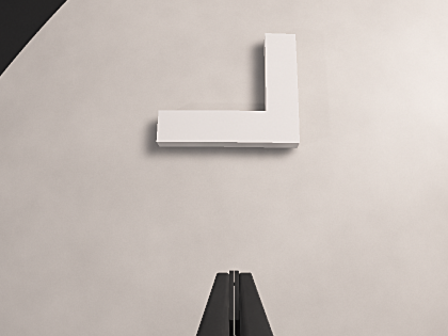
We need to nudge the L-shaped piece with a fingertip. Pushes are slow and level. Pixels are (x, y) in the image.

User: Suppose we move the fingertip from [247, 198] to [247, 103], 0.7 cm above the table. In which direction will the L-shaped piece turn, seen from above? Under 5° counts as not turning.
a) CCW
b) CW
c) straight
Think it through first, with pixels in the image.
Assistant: In the image, it goes mostly up.
The center of mass is at [249, 106].
The push's line passes through the center of mass.
Pushing up, through the center of mass, slides it with almost no turn.
Answer: c
